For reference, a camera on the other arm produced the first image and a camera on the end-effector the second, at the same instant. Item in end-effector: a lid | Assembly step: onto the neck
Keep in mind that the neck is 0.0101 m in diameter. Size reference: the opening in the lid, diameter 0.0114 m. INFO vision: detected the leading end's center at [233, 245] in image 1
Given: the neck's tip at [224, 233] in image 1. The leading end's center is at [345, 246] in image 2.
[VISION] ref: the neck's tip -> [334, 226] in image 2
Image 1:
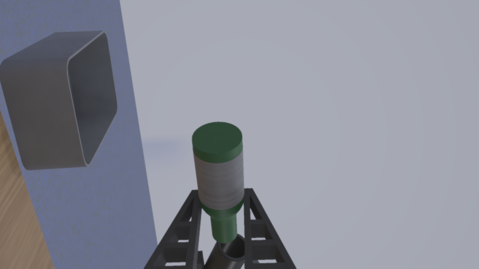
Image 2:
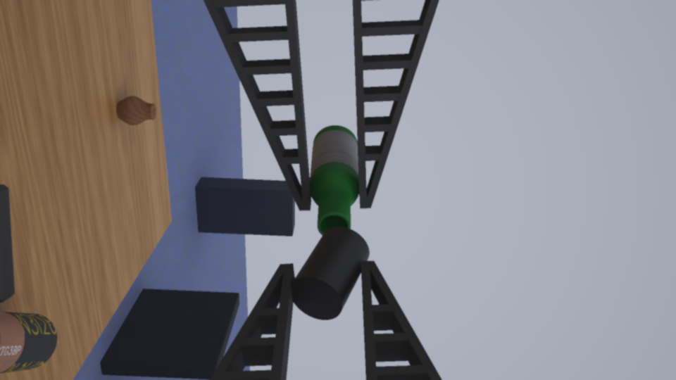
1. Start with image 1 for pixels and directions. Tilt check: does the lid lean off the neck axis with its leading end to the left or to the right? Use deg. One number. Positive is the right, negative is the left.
21
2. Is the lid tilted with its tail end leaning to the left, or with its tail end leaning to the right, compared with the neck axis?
left
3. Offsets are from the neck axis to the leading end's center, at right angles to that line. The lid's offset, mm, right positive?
3.3 mm
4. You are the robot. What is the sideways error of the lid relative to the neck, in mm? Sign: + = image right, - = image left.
+3.3 mm
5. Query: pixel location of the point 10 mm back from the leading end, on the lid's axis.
[226, 259]
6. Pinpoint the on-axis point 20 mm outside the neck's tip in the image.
[227, 262]
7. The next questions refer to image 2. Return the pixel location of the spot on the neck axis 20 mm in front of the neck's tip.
[333, 271]
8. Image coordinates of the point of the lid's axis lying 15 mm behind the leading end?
[325, 281]
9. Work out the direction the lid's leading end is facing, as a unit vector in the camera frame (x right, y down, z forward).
[0.35, -0.53, 0.77]
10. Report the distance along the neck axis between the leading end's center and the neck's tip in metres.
0.0092 m
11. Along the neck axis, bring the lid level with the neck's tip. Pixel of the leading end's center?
[345, 227]
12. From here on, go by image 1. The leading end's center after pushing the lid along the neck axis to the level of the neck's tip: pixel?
[233, 232]
